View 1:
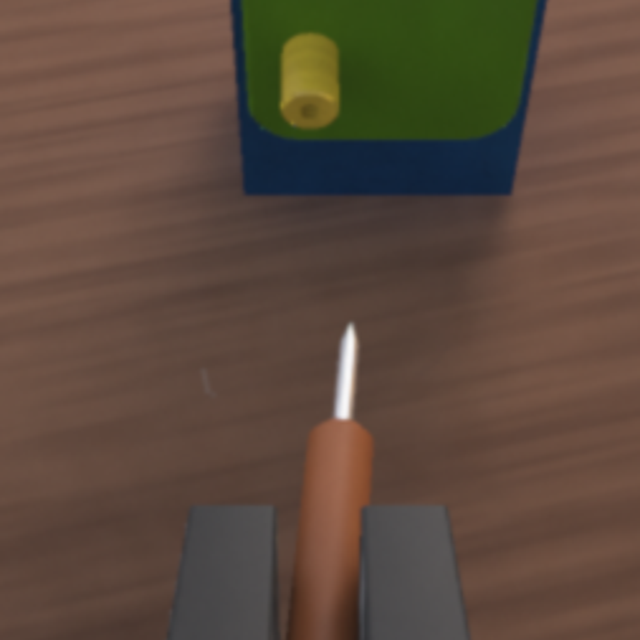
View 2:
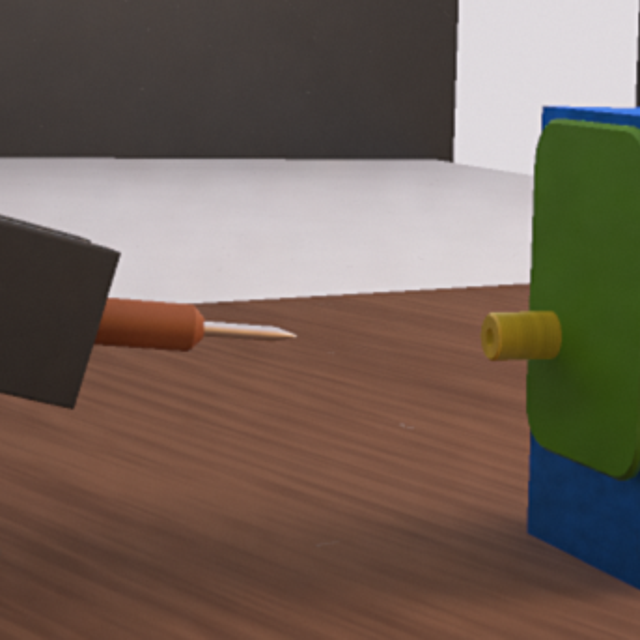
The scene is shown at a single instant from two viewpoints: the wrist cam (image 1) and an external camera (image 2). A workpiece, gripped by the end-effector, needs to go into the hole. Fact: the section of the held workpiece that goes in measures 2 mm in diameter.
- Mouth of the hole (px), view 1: x=309, y=111
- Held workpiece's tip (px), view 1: x=351, y=323
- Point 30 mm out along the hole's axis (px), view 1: x=308, y=312
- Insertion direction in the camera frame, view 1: [0.00, -0.76, 0.65]
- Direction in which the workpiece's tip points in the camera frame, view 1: [0.09, -0.69, 0.71]
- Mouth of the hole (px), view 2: x=489, y=337
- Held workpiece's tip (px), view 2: x=295, y=335
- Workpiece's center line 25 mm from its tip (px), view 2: x=118, y=322
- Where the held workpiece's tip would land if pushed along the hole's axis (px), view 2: x=503, y=328
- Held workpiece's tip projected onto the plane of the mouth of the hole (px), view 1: x=347, y=101
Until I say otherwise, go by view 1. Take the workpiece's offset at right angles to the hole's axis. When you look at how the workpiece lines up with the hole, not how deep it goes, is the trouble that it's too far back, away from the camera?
No
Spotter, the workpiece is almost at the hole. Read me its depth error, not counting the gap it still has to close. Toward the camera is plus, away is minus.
+2 mm
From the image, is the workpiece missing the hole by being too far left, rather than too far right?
No
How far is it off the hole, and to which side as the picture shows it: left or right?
5 mm to the right
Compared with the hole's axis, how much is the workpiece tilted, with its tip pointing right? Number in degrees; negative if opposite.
5
